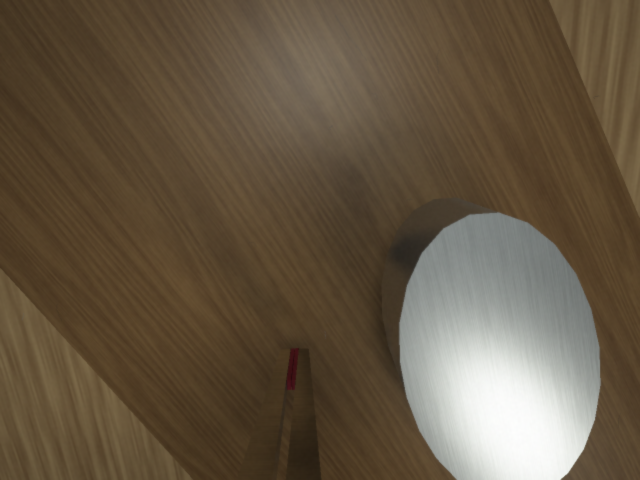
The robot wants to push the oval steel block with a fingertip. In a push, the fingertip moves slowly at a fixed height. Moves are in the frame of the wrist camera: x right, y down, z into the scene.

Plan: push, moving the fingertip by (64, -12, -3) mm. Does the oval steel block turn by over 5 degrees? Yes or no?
Yes
